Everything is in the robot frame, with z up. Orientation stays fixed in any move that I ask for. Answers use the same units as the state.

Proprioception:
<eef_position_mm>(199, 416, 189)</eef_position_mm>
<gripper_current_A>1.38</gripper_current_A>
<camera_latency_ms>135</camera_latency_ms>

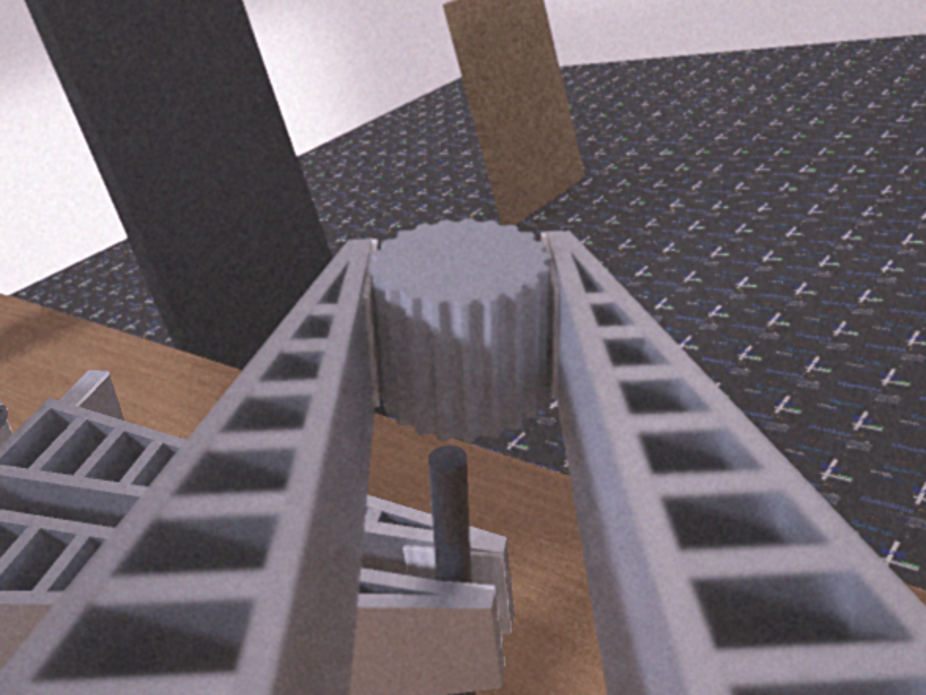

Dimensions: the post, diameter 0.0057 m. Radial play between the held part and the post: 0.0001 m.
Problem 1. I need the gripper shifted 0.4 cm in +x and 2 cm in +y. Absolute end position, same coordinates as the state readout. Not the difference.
(203, 436, 189)
